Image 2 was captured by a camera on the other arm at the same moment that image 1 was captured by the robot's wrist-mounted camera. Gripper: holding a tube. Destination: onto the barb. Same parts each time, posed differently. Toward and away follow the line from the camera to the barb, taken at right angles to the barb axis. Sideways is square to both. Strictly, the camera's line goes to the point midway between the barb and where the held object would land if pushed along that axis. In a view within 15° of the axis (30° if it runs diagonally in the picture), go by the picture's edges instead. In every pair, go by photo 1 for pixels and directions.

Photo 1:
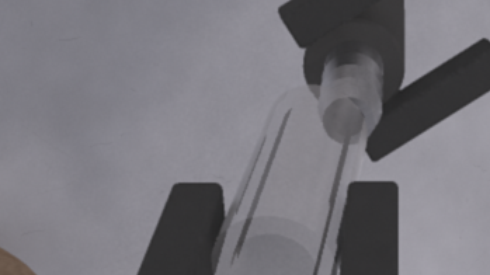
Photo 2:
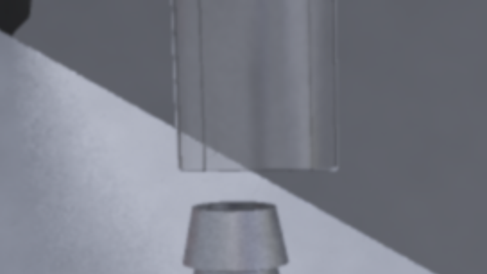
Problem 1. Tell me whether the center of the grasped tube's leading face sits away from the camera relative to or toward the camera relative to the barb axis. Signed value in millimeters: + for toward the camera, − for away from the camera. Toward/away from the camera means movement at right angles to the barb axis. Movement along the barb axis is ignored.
-1.1
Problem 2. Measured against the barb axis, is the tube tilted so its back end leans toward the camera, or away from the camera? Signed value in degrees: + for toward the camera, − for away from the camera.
-3
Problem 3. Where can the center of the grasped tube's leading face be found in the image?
[316, 131]

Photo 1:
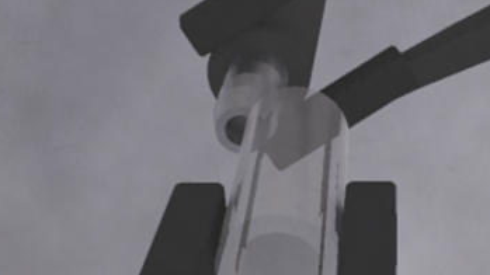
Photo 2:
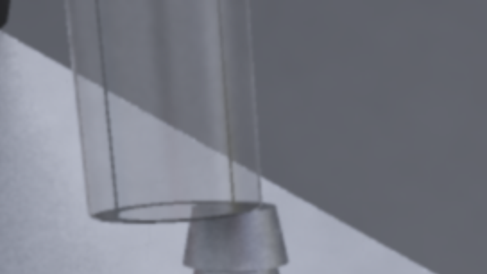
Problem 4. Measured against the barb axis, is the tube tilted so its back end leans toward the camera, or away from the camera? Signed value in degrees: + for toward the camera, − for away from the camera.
-1
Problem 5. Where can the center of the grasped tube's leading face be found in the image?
[297, 133]

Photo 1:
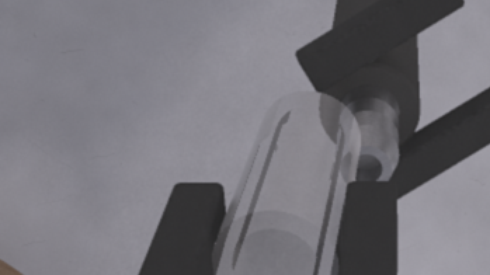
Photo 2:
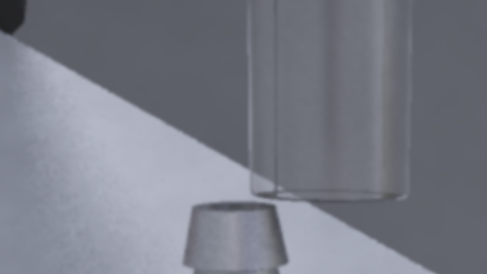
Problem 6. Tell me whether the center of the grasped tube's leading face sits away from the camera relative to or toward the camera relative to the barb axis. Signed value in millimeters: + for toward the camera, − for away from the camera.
4.3
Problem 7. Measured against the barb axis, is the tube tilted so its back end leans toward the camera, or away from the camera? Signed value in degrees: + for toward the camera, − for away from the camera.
0
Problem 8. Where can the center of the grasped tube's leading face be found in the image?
[309, 138]

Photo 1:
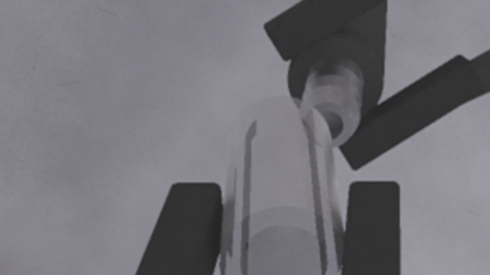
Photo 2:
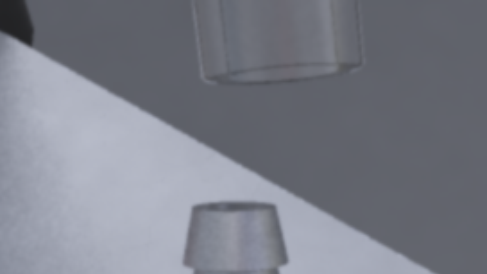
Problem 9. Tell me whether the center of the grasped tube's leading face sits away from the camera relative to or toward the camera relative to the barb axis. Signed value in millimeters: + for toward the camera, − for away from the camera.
0.0
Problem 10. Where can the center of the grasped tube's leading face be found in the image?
[280, 143]

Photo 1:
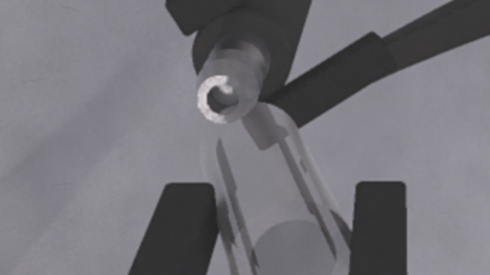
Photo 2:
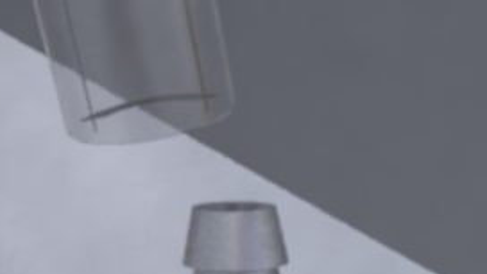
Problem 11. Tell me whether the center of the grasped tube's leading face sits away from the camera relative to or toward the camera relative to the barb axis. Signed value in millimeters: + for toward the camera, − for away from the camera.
-2.6
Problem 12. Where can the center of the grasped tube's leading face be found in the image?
[251, 149]
